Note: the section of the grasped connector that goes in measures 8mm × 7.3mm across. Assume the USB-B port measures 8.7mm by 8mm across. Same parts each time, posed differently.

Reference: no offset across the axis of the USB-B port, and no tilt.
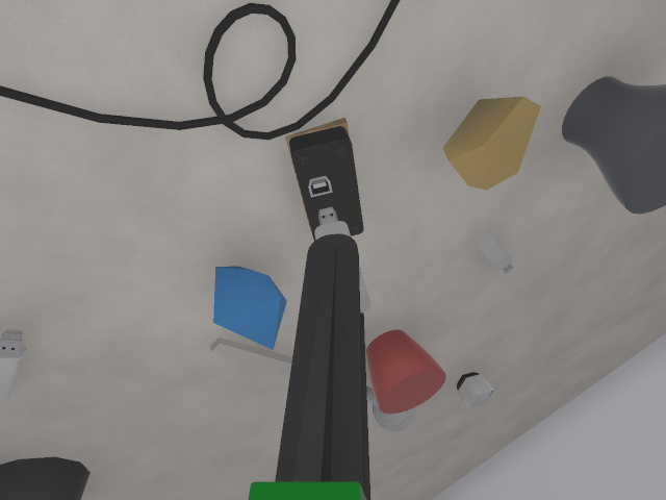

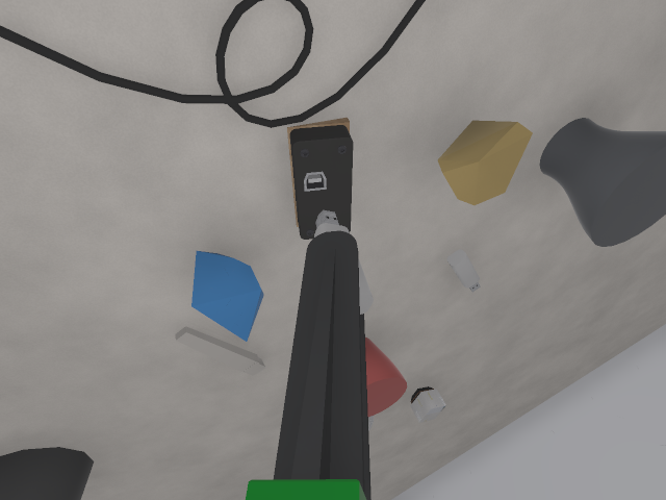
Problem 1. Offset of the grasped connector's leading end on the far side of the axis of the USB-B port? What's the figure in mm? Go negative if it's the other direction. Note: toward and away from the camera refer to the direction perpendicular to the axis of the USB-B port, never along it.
4
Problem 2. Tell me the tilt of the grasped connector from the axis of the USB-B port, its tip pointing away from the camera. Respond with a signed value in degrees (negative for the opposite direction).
3
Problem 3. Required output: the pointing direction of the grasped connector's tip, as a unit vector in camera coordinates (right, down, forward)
[-0.19, -0.63, 0.75]

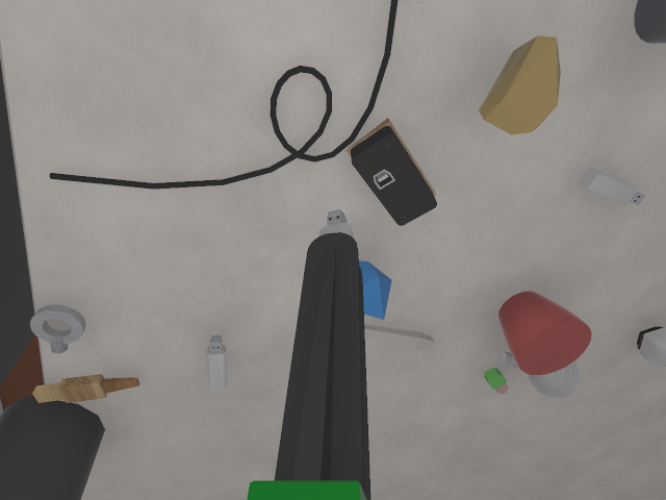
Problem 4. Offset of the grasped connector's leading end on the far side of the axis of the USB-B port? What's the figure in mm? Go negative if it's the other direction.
-19
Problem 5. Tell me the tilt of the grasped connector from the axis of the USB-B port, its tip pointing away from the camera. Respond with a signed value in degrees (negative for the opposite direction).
-1
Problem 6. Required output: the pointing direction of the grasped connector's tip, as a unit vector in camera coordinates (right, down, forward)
[0.01, -0.65, 0.76]

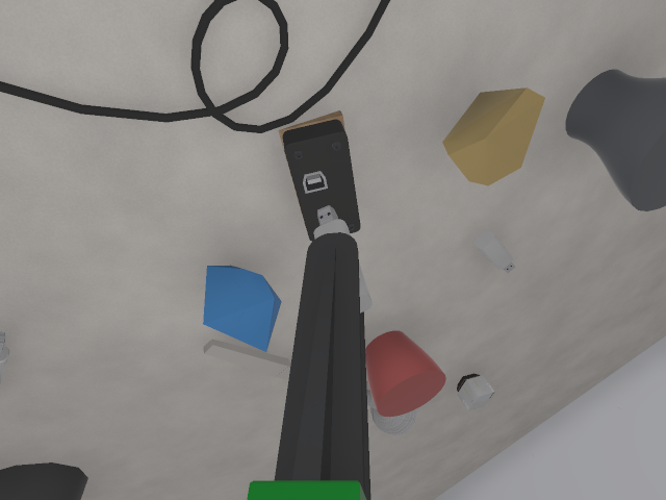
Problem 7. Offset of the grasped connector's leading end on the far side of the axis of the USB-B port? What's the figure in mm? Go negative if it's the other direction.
5
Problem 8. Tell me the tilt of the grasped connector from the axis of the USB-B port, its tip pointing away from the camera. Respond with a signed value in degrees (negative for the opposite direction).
-2
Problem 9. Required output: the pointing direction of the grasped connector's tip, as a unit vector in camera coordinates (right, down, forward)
[-0.18, -0.69, 0.70]

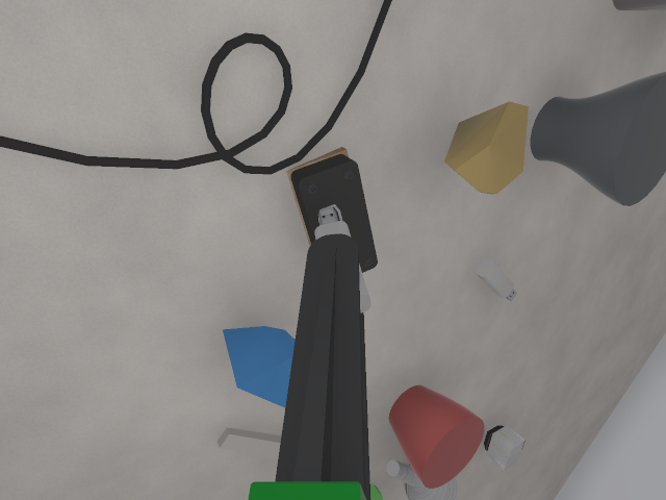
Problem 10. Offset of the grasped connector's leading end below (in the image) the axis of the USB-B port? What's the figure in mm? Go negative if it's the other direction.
-2
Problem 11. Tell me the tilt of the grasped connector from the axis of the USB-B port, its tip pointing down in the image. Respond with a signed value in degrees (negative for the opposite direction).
-15
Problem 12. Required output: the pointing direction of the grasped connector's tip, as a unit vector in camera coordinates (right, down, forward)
[-0.17, -0.67, 0.72]

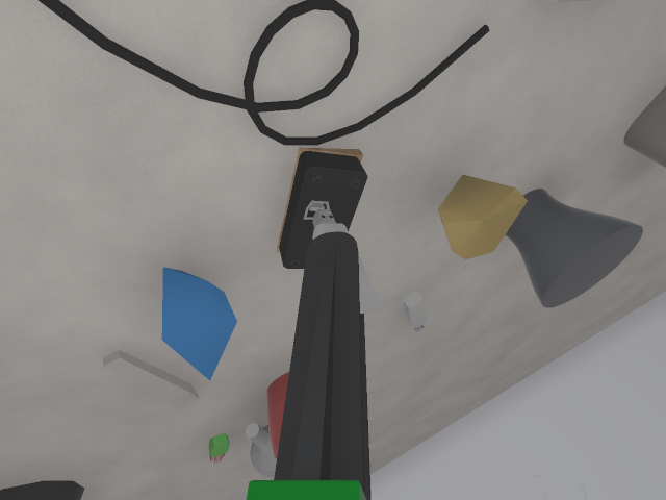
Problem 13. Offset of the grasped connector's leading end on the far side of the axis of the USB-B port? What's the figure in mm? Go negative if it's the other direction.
2
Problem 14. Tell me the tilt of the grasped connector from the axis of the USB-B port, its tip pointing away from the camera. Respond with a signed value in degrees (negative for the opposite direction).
2
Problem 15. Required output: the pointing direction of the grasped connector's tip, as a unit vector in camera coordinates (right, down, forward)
[-0.26, -0.65, 0.72]

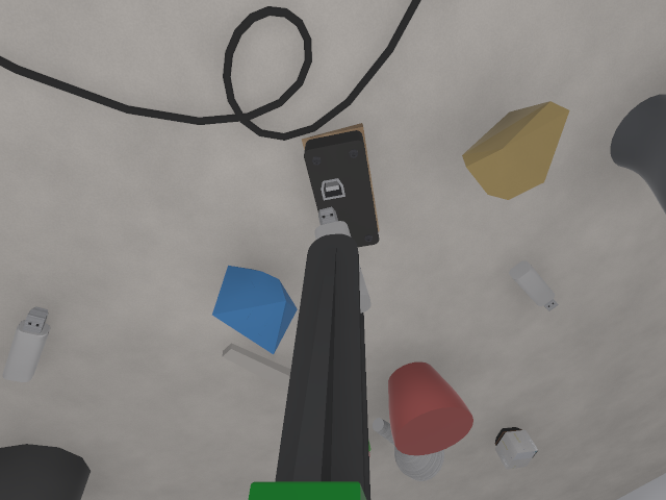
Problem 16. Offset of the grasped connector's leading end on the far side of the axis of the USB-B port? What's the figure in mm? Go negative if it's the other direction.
2
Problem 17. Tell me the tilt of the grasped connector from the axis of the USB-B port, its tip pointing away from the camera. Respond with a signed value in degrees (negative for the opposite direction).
-6
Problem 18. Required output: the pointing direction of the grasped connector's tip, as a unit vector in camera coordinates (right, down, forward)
[-0.17, -0.67, 0.72]

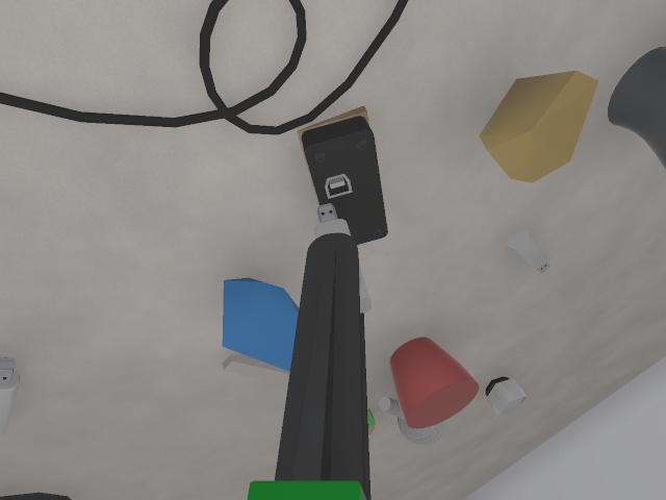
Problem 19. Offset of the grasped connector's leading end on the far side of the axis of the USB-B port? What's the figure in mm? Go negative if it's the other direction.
9
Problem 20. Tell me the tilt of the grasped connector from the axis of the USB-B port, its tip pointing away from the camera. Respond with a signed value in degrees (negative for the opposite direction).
-4
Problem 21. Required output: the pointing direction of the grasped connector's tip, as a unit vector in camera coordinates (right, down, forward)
[-0.18, -0.72, 0.67]
